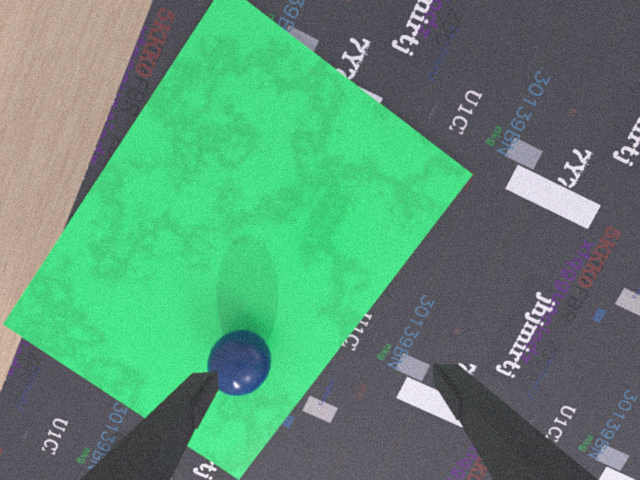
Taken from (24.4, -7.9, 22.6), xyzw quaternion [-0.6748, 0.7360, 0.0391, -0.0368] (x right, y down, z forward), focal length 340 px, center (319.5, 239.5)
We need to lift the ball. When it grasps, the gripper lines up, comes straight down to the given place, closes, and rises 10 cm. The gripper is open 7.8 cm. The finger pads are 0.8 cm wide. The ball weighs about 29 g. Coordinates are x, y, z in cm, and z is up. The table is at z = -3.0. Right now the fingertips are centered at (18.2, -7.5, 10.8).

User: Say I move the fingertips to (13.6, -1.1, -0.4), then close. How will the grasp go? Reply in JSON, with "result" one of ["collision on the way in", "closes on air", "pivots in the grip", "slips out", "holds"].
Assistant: {"result": "holds"}
